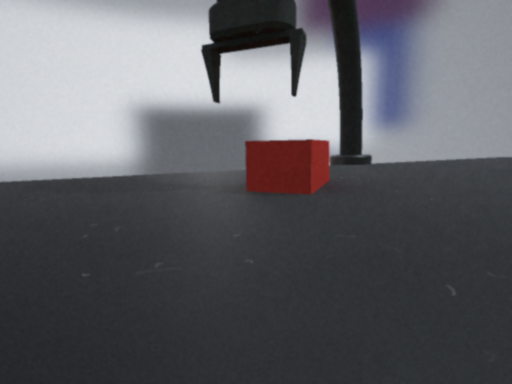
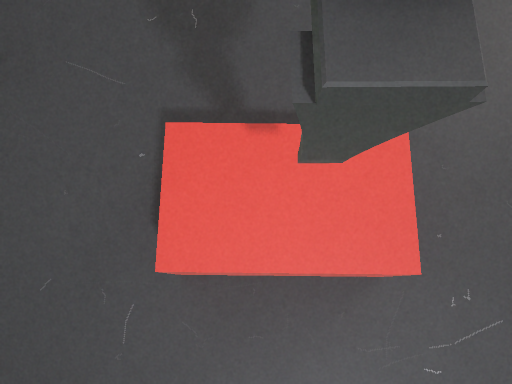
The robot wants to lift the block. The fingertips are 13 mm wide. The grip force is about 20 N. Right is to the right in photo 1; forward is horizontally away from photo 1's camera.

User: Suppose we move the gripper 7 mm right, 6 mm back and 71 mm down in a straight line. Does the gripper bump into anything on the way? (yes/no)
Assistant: yes
